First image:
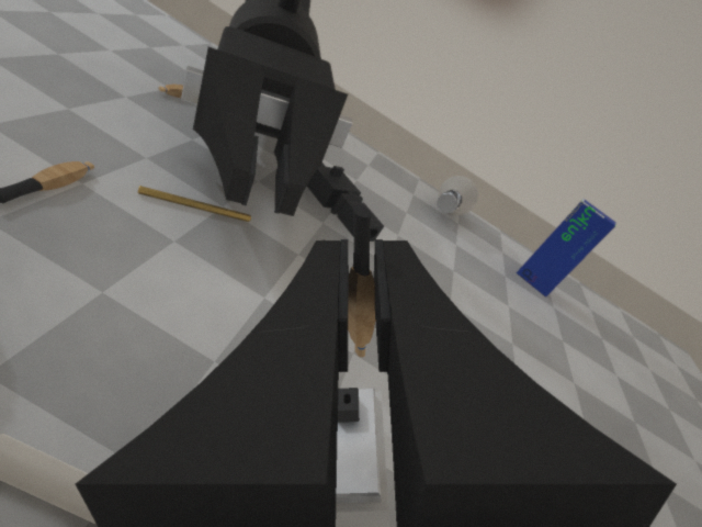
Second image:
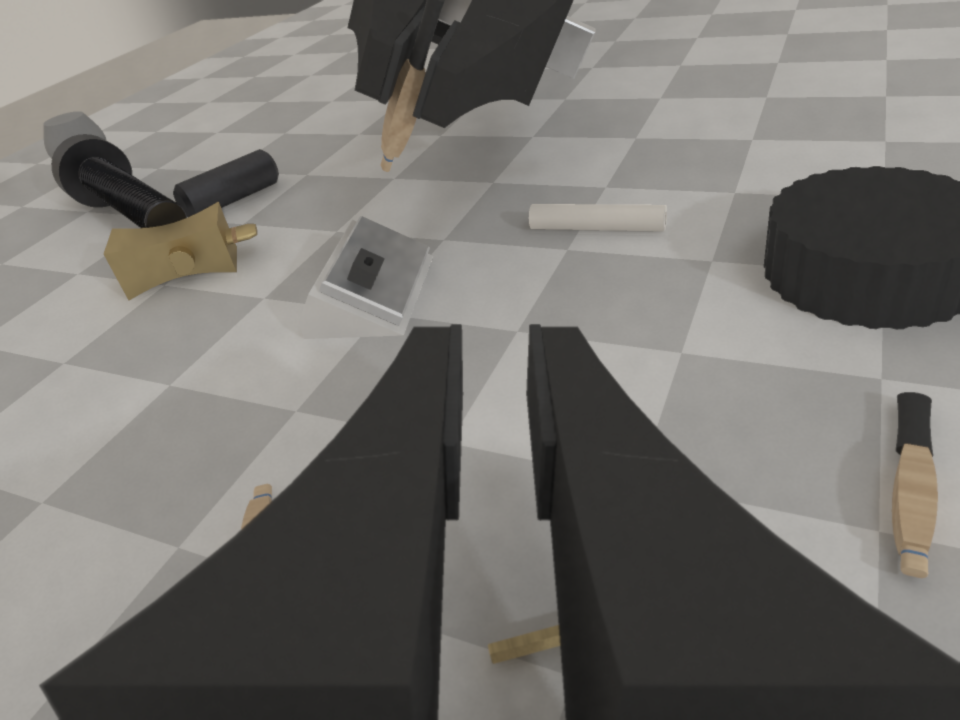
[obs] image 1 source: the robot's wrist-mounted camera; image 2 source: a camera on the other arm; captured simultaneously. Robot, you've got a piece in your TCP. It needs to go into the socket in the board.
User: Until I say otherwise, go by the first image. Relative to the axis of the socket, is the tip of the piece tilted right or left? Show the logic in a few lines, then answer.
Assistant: Tip at [360, 353]
30 mm back along its center line: [361, 269]
If it were straight, that would be at [354, 269]
The difference has a component of 6.3 px right
At about 3.81 px/mm, that's 6.3 / 3.81 = 1.7 mm
Its rear end leans asin(1.7 / 30) = 3° that way, so its tip points left
So: left
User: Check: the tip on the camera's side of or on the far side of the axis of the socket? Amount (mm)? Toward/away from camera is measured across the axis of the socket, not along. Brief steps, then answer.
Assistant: The first image: tip at [360, 353], socket at [347, 398]
The second image: tip at [385, 167], socket at [368, 261]
Let g be the gap along the axis, d the offset away from the first image's camera, and s the offset to the right in the first image
s ≈ 5.2 mm
In the first image it looks 12.7 mm out along the axis: 0.65 g + 0.76 d - 0.02 s = 12.7
In the second image it looks 25.6 mm out along the axis: 0.81 g - 0.58 d = 25.6
Solving: g = 27.1 mm, d = -6.3 mm
So: camera's side, 6.3 mm
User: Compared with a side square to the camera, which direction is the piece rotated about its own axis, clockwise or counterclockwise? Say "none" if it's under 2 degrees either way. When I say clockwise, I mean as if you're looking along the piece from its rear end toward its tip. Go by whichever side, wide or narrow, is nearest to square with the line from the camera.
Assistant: counterclockwise
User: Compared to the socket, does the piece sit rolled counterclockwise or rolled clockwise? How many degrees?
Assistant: counterclockwise, 27 degrees
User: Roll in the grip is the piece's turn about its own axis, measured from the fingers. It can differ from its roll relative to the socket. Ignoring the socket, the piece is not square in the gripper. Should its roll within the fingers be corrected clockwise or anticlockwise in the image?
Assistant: Clockwise
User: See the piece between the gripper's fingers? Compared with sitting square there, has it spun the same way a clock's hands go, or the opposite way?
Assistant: It has spun the opposite way to a clock's hands, by 27°.
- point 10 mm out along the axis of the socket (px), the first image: [345, 378]
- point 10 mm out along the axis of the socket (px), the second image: [379, 234]
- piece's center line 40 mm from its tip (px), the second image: [428, 25]
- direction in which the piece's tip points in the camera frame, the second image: [-0.34, 0.69, 0.63]
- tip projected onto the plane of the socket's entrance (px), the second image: [357, 243]
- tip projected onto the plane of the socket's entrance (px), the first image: [363, 412]
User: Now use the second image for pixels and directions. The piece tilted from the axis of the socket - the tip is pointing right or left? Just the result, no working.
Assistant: right
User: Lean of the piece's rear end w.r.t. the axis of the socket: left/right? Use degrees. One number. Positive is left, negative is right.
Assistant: 3
